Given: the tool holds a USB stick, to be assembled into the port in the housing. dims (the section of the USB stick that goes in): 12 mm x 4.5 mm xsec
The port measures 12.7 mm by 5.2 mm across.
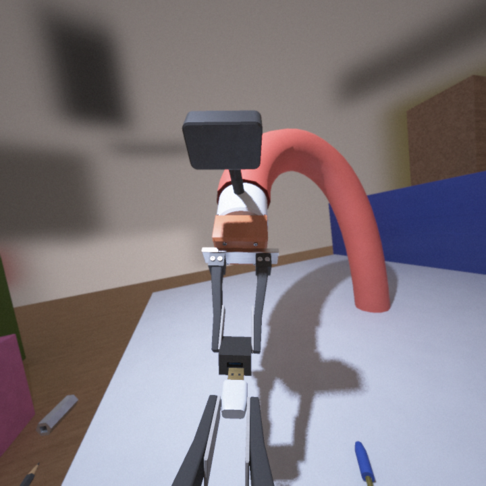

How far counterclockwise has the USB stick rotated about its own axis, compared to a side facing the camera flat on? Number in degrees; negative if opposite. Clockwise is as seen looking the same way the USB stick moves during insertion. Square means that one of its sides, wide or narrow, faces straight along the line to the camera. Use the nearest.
4
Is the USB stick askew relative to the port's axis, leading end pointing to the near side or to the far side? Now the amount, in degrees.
9 degrees to the near side
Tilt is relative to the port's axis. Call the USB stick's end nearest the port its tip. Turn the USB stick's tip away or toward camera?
away
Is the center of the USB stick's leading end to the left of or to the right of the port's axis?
right
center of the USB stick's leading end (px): (236, 369)
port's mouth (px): (234, 365)
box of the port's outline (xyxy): [226, 362, 242, 368]
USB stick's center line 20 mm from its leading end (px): (234, 396)
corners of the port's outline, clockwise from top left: (226, 362), (242, 362), (242, 368), (226, 368)
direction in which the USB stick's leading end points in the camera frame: [0.03, -0.31, 0.95]
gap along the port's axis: 2.3 mm
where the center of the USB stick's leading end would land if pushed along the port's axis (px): (236, 367)
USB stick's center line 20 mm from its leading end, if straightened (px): (234, 392)
